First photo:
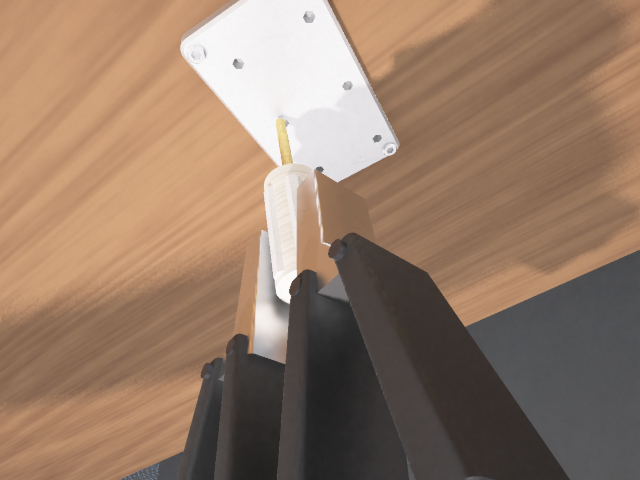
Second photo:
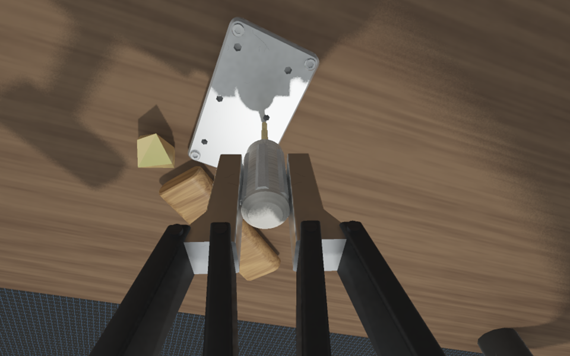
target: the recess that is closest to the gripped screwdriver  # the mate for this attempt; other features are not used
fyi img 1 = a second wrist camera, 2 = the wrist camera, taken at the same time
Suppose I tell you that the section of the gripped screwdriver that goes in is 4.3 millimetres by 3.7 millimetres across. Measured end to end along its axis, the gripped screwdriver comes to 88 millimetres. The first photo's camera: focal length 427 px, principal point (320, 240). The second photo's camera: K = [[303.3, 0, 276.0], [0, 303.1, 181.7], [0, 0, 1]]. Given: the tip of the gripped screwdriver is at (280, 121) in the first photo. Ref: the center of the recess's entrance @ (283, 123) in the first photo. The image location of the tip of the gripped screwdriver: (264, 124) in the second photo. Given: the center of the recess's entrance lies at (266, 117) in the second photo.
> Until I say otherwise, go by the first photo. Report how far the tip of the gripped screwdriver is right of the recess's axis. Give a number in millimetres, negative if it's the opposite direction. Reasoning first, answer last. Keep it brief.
Tip at (280, 121), recess at (283, 123)
Gap along the axis ≈ 3.2 mm
Pushed straight in, it lands at (279, 117)
Its miss has a component of 3.3 px left
Scale that way ≈ 2.31 px/mm
Offset = 3.3 / 2.31 = 1.4 mm
So: -1.4
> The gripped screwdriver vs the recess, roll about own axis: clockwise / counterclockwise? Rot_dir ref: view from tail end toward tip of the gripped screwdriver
counterclockwise
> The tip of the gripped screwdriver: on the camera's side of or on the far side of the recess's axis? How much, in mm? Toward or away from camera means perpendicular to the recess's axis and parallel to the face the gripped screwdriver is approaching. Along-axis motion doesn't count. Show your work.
The first photo: tip at (280, 121), recess at (283, 123)
The second photo: tip at (264, 124), recess at (266, 117)
Let g be the gap along the axis, d the offset away from the first photo's camera, and s the offset to the right in the first photo
s ≈ -1.4 mm
In the first photo it looks -0.9 mm out along the axis: 0.56 g + 0.83 d + 0.01 s = -0.9
In the second photo it looks 4.2 mm out along the axis: 0.39 g - 0.61 d - 0.69 s = 4.2
Solving: g = 3.2 mm, d = -3.2 mm
So: 3.2 mm to the camera's side
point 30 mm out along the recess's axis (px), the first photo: (292, 167)
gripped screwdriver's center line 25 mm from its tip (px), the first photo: (286, 158)
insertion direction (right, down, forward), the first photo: [-0.16, -0.75, 0.64]
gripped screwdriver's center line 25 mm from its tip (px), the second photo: (264, 142)
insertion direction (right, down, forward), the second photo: [-0.04, -0.57, 0.82]
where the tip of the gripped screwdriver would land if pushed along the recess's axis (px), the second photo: (264, 122)
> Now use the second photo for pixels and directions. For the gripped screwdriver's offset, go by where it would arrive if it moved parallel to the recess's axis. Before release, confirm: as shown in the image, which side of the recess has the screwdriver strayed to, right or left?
Left
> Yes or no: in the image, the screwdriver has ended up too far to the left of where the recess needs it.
Yes
